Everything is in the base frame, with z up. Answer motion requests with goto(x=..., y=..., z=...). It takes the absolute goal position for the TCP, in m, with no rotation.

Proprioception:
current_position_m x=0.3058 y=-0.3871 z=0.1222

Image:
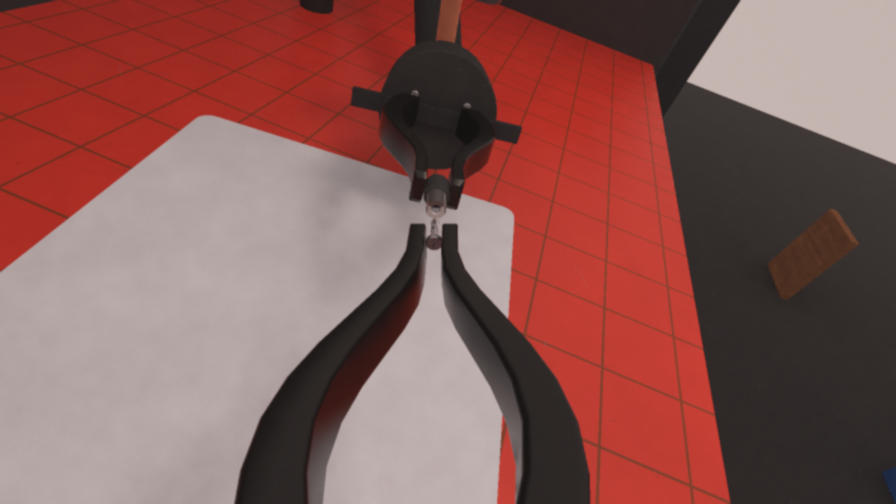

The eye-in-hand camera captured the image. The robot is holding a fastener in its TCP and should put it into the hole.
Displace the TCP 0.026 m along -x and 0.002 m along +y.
goto(x=0.2798, y=-0.3851, z=0.1222)
